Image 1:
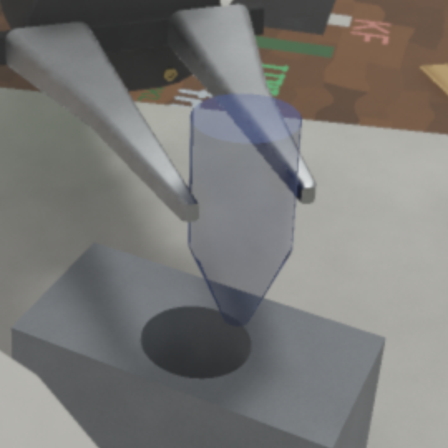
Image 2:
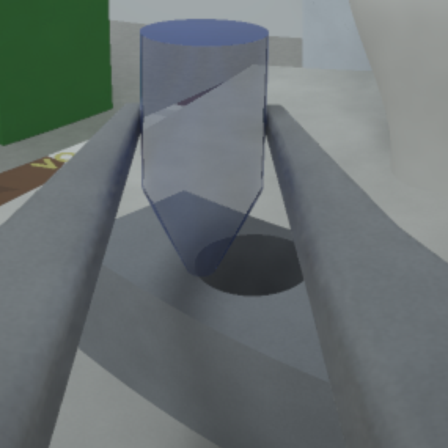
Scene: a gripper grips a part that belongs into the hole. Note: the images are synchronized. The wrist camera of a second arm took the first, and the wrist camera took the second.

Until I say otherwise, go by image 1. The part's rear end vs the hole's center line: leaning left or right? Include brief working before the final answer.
Lower end at (236, 318)
50 mm back along its center line: (243, 166)
If it were straight, that would be at (250, 169)
The difference has a component of 7.0 px left
At about 3.79 px/mm, that's 7.0 / 3.79 = 1.8 mm
Its rear end leans asin(1.8 / 50) = 2° that way, so its lower end points right
=> left
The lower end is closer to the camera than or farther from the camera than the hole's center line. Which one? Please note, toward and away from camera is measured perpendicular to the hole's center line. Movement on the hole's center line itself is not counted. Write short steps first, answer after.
Image 1: lower end at (236, 318), hole at (195, 340)
Image 2: lower end at (201, 268), hole at (253, 262)
Let g be the gap along the axis, d the offset away from image 1's camera, and s the offset to the right in image 1
s ≈ 10.9 mm
In image 1 it looks 7.2 mm out along the axis: 0.77 g + 0.64 d - 0.01 s = 7.2
In image 2 it looks -1.9 mm out along the axis: 0.83 g - 0.53 d + 0.17 s = -1.9
Solving: g = 1.6 mm, d = 9.5 mm
=> farther
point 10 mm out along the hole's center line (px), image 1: (197, 312)
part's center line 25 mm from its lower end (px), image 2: (202, 188)
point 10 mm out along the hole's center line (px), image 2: (254, 232)
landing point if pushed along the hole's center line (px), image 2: (201, 273)
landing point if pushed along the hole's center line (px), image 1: (235, 323)
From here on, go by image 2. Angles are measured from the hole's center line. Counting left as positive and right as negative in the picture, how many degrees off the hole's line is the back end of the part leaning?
-2°
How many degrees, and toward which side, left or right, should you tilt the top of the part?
2 degrees, left
